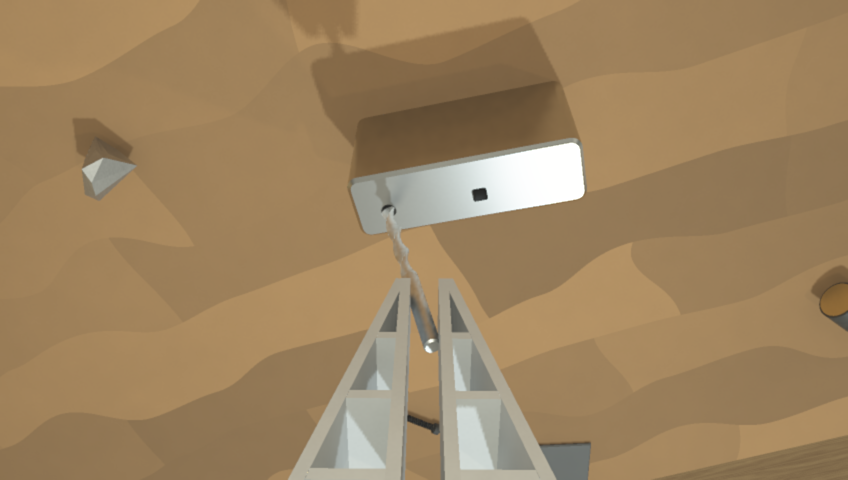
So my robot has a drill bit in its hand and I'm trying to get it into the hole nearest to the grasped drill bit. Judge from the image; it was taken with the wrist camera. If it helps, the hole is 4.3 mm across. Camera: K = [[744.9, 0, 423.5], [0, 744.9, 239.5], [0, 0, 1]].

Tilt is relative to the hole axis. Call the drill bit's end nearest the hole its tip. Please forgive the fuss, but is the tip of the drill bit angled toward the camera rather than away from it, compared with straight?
No
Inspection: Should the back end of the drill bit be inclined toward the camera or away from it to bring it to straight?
The back end should be inclined 2° away from the camera.
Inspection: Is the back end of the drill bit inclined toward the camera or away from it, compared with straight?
The back end is inclined 2° toward the camera.
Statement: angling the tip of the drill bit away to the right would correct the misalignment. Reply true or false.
true
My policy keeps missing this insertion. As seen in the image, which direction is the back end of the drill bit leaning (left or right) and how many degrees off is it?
Right, 13 degrees
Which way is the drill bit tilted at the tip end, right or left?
Left
